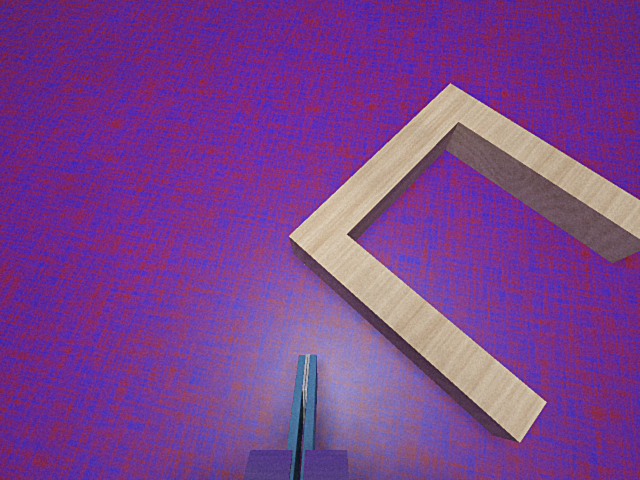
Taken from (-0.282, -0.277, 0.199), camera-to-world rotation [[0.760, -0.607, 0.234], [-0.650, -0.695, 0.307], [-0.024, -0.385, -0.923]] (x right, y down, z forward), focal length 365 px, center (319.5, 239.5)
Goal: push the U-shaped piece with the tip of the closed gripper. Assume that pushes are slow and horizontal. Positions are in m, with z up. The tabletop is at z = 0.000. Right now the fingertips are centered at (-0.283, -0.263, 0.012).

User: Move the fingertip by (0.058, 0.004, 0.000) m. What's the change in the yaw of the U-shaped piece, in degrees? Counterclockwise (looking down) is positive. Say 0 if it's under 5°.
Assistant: 0
